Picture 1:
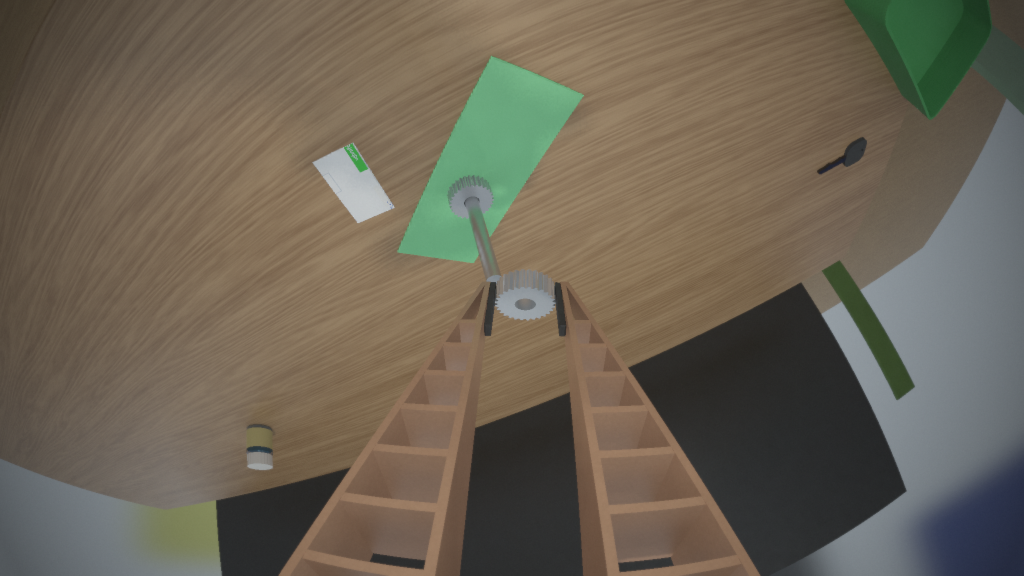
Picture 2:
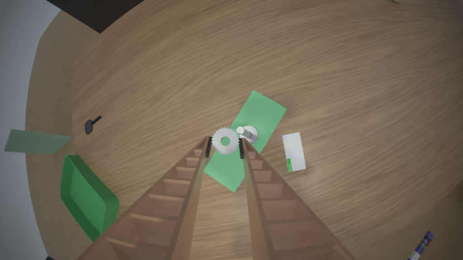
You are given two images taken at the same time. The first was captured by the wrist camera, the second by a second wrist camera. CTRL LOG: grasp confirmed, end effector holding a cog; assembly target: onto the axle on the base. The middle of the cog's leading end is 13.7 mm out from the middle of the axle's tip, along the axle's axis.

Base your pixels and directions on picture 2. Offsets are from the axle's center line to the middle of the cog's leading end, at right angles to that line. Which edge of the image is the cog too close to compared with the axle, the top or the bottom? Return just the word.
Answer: bottom

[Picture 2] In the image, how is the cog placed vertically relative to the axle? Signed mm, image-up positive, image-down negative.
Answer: -10.2 mm

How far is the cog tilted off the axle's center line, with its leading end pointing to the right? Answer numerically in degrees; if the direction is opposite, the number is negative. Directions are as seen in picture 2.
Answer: -15.8

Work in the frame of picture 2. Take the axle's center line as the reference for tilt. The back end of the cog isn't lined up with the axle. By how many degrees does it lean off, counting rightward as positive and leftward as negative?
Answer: +15.8°
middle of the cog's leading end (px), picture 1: (525, 287)
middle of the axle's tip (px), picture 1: (494, 280)
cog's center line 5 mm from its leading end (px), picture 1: (525, 298)
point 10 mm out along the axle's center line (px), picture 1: (500, 300)
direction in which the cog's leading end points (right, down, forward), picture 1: [0.02, -0.81, 0.58]
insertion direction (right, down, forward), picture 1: [-0.25, -0.79, 0.56]
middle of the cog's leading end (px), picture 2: (225, 141)
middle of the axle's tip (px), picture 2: (240, 130)
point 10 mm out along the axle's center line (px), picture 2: (237, 129)
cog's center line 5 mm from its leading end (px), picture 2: (225, 141)
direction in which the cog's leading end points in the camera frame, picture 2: [-0.03, 0.09, 1.00]
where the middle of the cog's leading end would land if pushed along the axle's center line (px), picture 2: (229, 142)
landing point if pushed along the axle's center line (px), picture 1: (515, 258)

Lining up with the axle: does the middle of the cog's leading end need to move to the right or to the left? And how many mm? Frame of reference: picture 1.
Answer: left, 10.5 mm

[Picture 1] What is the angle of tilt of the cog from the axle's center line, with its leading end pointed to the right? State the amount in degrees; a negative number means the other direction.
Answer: 15.6

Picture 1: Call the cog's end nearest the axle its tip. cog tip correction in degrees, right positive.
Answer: -15.6
